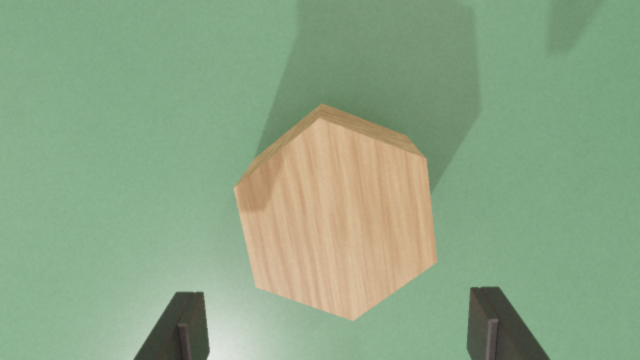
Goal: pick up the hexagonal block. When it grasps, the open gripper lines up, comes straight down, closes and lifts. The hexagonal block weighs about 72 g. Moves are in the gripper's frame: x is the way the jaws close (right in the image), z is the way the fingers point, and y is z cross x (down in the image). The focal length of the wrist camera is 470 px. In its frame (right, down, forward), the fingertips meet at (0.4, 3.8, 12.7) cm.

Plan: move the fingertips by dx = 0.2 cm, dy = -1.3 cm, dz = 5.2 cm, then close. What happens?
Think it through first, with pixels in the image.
Open fingertips: (245, 212) and (435, 208)
Their height above the table: 1.4 cm
Way in: clear.
The fingers overlap it by 2.5 cm from their tips.
Width at the pads: 6.2 cm
Once gripped, the pads press on it about 5° from head-on.
Weight: about 72 g
Center of mass: (336, 205), 0.3 cm horizontally from the middle of where it's gripped
The pads can hold that.
Answer: It's held firmly, and lifts cleanly.
